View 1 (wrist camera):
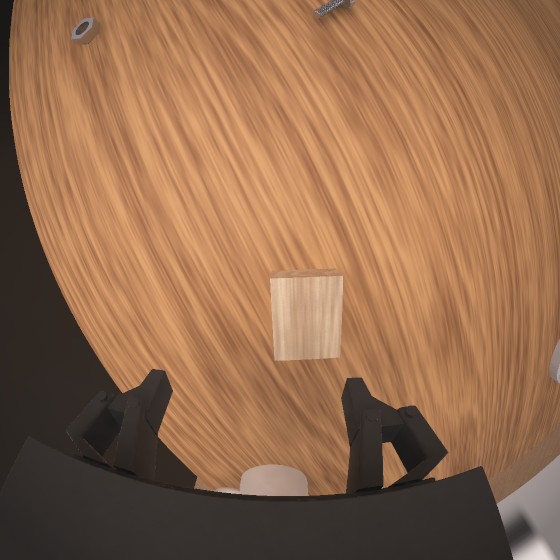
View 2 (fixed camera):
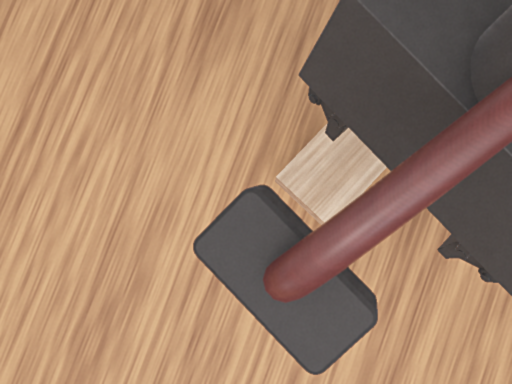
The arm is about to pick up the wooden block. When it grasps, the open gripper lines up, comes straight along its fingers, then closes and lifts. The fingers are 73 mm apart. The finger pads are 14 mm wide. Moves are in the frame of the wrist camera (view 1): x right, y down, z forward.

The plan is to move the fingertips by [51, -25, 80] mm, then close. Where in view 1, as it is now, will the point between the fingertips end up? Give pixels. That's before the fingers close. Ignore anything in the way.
[338, 307]

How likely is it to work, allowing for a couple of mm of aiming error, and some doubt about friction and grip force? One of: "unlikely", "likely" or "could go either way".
unlikely
